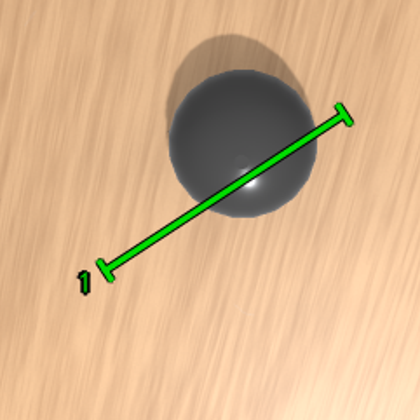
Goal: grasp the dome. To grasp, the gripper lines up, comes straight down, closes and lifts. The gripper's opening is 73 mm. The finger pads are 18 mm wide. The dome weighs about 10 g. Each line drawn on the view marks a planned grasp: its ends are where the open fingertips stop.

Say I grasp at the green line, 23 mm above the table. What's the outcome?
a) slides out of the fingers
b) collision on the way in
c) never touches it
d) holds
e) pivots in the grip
c
